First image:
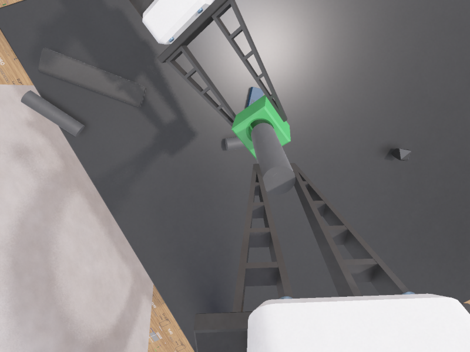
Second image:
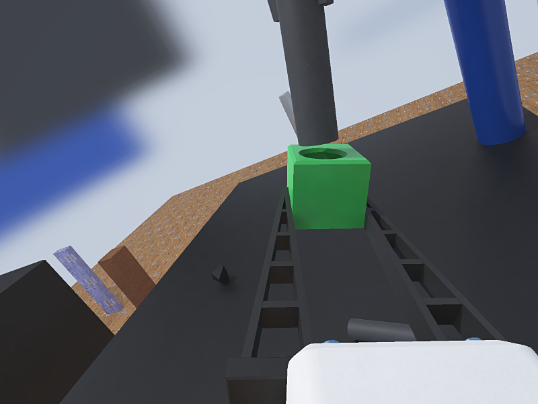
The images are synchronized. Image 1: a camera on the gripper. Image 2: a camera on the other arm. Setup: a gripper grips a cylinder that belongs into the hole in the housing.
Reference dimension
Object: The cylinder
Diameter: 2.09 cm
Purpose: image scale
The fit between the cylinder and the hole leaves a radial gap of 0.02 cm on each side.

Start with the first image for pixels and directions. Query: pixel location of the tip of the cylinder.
(262, 134)

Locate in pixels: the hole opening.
(259, 131)

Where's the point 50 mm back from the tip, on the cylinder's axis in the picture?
(271, 160)

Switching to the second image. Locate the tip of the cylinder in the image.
(318, 141)

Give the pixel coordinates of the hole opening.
(322, 153)

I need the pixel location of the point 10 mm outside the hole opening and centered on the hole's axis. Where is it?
(323, 133)

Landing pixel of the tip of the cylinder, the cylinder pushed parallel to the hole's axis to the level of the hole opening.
(317, 152)

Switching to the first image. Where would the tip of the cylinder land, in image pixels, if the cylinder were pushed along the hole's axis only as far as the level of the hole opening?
(263, 131)

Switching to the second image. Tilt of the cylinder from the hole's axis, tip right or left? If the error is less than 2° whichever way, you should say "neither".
right

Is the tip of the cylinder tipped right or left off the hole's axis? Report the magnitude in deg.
right, 10.6°

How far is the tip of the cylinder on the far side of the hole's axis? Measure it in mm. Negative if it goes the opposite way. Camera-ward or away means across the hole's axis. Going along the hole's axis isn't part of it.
1.3

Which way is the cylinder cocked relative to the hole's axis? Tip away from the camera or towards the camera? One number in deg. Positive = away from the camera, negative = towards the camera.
-1.0

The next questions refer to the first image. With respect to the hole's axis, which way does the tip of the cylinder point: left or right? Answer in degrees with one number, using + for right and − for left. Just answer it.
-9.5

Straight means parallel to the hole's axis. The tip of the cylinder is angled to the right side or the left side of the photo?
It is angled to the left side.
